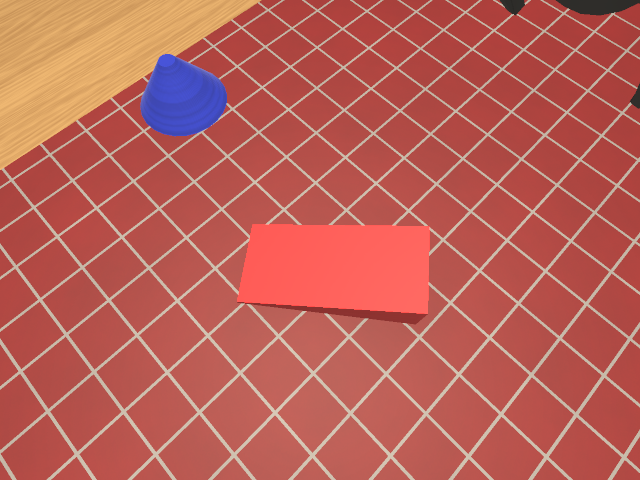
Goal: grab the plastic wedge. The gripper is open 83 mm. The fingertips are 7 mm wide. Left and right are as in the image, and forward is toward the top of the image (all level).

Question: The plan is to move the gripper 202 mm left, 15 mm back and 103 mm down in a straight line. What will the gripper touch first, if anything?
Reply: The table
